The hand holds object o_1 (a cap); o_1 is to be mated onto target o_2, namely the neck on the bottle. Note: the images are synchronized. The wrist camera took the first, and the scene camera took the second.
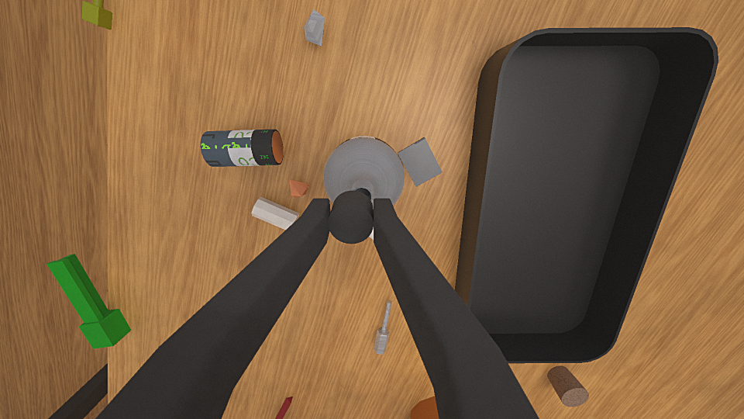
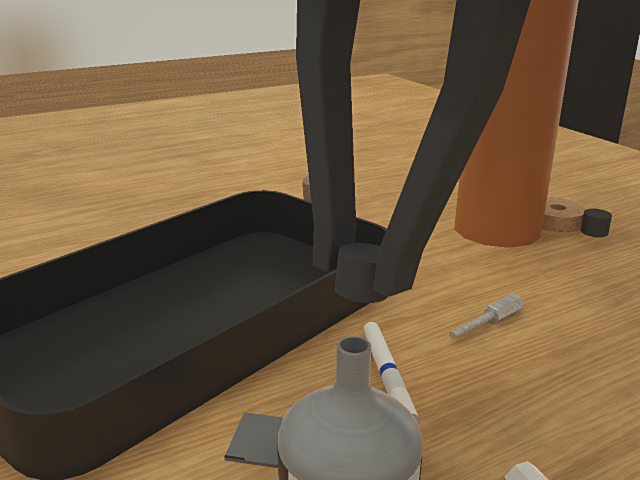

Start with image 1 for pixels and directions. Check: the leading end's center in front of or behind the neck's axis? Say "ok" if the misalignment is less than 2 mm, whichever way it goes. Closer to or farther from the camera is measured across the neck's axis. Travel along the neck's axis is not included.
ok

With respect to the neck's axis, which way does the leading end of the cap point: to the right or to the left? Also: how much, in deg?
Left, 1 deg

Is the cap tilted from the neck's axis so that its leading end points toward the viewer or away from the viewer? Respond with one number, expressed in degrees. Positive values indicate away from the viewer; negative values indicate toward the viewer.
-6

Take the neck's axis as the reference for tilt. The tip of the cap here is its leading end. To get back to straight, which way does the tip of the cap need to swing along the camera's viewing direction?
Away from the camera
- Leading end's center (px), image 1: [353, 209]
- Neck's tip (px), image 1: [361, 197]
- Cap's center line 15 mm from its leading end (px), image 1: [350, 223]
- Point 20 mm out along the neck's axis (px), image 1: [360, 208]
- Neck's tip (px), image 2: [354, 345]
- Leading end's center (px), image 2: [361, 291]
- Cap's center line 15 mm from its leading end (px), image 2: [366, 254]
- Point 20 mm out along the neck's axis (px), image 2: [356, 300]
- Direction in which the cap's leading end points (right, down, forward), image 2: [-0.09, 0.93, 0.34]
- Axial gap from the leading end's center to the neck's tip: 25.4 mm
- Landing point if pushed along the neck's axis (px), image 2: [359, 349]
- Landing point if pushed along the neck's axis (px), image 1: [355, 195]
